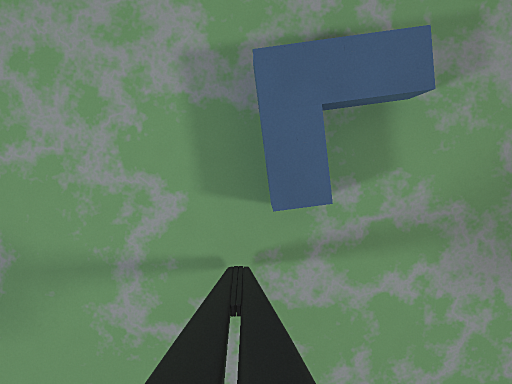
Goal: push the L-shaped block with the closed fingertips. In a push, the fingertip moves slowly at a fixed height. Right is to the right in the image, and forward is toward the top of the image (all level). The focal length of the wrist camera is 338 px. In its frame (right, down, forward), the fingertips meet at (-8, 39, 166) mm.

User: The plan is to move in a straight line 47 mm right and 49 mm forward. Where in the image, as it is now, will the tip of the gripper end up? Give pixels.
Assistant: (337, 169)

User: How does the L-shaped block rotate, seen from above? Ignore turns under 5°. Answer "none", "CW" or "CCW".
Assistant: CCW

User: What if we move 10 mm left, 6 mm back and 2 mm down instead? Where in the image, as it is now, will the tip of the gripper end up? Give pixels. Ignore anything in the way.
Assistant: (218, 281)
